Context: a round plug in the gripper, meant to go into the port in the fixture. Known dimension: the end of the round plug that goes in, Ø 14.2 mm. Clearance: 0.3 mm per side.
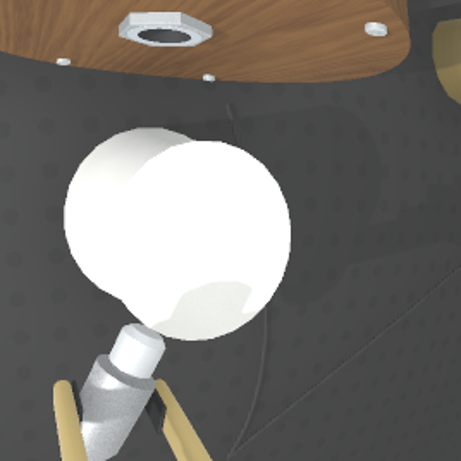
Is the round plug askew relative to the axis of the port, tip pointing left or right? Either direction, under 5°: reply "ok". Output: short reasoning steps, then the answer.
Tip at [147, 331]
30 mm back along its center line: [104, 413]
If it were straight, that would be at [134, 418]
The difference has a component of 30.0 px left
At about 3.12 px/mm, that's 30.0 / 3.12 = 9.6 mm
Its tail end leans asin(9.6 / 30) = 19° that way, so its tip points right
So: Right

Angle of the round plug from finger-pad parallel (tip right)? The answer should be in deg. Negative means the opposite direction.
+20
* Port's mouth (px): [164, 36]
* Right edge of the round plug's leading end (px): [162, 338]
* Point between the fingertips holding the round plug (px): [110, 392]
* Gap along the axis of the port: 84.1 mm
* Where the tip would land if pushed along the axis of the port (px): [166, 34]
